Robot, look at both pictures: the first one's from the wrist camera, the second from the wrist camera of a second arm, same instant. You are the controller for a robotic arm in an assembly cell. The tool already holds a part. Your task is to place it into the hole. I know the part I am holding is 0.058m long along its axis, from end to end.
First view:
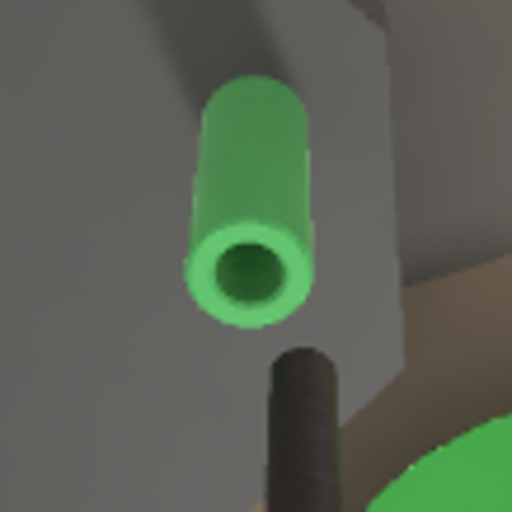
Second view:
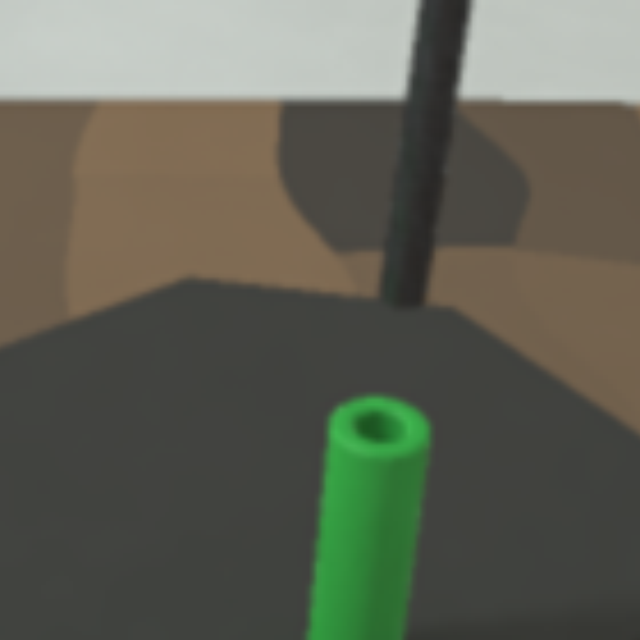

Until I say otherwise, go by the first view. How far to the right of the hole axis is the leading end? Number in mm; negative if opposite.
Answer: 3.9
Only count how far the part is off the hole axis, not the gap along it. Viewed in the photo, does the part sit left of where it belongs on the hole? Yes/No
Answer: No
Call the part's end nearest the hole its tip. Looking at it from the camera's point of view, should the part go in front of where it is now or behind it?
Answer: behind
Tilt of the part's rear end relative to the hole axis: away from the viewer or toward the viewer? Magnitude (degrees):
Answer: toward, 1°
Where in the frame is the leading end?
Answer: (303, 374)
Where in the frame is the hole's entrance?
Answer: (249, 274)
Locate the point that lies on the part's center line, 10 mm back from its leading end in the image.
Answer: (303, 447)
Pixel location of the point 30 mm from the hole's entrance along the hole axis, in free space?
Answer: (241, 483)
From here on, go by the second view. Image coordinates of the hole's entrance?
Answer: (381, 424)
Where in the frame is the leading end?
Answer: (402, 297)
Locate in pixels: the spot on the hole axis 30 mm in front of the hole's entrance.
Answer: (414, 149)
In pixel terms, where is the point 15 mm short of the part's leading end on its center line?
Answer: (423, 150)
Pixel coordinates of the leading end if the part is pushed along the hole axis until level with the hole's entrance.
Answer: (383, 449)
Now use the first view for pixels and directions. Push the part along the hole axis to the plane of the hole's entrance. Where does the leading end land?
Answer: (301, 266)
